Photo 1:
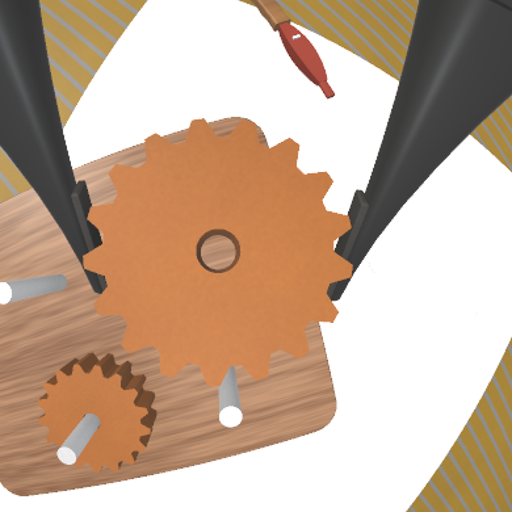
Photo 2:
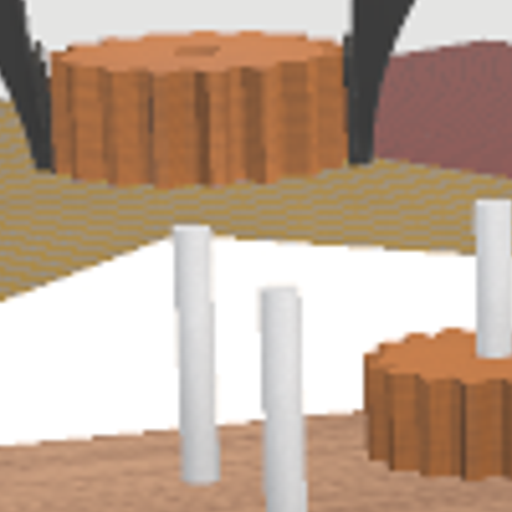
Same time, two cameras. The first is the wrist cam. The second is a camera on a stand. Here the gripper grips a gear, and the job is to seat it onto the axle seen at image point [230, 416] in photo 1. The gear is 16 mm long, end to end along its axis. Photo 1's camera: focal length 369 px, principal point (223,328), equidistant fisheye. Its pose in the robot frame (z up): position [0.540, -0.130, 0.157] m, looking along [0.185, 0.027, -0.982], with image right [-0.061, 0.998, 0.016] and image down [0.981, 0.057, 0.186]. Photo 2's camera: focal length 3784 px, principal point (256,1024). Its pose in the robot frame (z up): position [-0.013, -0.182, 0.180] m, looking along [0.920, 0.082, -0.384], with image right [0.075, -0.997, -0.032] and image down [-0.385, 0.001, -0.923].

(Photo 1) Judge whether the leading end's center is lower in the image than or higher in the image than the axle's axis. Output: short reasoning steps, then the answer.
Leading end at (218,252), axle at (230,416)
Gap along the axis ≈ 17.3 mm
Pushed straight on, it lands at (218,253)
Its miss has a component of 165.6 px toward the top of the picture
Scale that way ≈ 3.93 px/mm
Offset = 165.6 / 3.93 = 42.1 mm
So: higher

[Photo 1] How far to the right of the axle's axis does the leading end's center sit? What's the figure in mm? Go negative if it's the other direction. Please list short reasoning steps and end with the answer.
Leading end at (218,252), axle at (230,416)
Gap along the axis ≈ 17.3 mm
Pushed straight on, it lands at (218,253)
Its miss has a component of 13.0 px to the left
Scale that way ≈ 4.03 px/mm
Offset = 13.0 / 4.03 = 3.2 mm
So: -3.2

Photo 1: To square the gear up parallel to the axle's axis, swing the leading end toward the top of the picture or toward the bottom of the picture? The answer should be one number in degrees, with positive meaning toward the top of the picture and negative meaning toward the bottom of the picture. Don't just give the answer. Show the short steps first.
Leading end at (218,252)
10 mm back along its center line: (218,251)
If it were straight, that would be at (218,251)
The difference has a component of 0.2 px toward the bottom of the picture
At about 5.94 px/mm, that's 0.2 / 5.94 = 0.0 mm
Its back end leans asin(0.0 / 10) = 0° that way
So: 0

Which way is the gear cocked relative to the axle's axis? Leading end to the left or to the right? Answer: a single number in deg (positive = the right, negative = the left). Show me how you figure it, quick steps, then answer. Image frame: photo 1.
Leading end at (218,252)
10 mm back along its center line: (218,251)
If it were straight, that would be at (218,251)
The difference has a component of 0.1 px to the left
At about 5.98 px/mm, that's 0.1 / 5.98 = 0.0 mm
Its back end leans asin(0.0 / 10) = 0° that way
So: 0
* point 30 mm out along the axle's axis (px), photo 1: (236,480)
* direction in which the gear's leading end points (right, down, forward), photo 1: [-0.01, -0.19, 0.98]
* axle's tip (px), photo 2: (191,227)
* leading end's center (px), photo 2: (200,162)
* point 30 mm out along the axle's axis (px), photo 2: (184,32)
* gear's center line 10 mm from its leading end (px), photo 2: (197,92)
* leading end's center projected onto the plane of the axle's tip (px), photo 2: (204,281)
